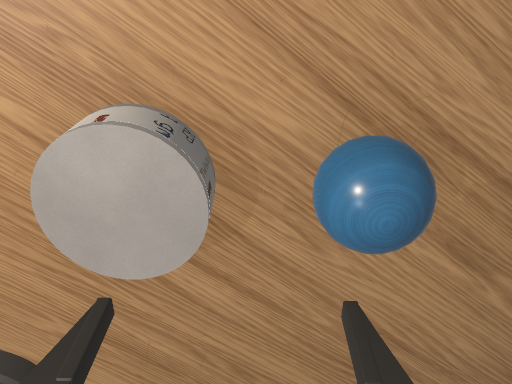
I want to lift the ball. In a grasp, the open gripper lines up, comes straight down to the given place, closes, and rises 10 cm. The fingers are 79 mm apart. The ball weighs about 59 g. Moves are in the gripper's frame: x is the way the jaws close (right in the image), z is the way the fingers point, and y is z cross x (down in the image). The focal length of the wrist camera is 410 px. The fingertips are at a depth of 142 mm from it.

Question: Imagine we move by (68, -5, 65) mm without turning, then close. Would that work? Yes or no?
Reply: Yes

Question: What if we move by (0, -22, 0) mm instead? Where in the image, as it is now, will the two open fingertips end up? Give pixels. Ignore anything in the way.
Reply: (103, 253) and (348, 257)

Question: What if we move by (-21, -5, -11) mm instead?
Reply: (35, 316) and (284, 320)

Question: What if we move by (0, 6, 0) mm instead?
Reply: (116, 318) and (340, 321)
